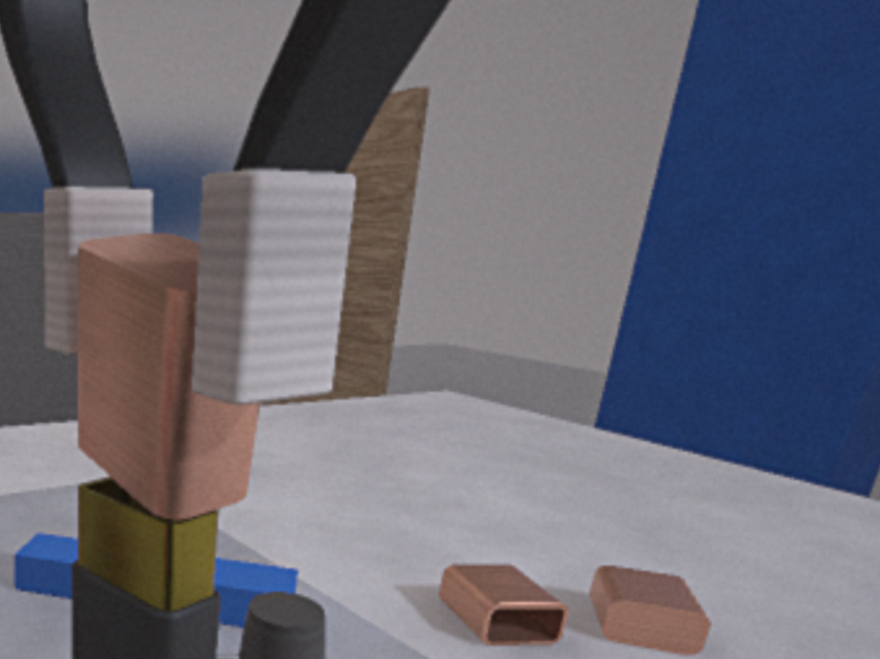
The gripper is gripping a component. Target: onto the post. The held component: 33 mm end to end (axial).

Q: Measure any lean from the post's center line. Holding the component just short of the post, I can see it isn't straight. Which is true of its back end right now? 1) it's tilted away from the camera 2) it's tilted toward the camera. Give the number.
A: 2

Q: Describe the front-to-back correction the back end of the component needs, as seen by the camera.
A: Leaning away from the camera

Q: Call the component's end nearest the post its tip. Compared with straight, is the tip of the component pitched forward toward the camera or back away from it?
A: The tip is pitched back away from the camera.

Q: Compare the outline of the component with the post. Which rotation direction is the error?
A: Clockwise

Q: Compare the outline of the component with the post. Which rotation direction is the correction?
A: Counterclockwise

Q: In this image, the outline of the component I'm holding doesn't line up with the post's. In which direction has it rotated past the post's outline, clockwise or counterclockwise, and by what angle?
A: Clockwise, 9°.

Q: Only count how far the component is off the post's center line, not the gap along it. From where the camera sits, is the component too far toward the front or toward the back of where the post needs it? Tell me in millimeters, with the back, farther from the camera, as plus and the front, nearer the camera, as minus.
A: -2.7 mm

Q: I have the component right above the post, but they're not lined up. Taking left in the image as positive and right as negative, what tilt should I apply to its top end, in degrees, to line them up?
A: 2°

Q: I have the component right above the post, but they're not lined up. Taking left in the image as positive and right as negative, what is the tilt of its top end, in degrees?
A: -2°

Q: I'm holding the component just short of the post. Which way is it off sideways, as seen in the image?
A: Right.

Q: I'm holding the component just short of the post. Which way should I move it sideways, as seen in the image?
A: Left.
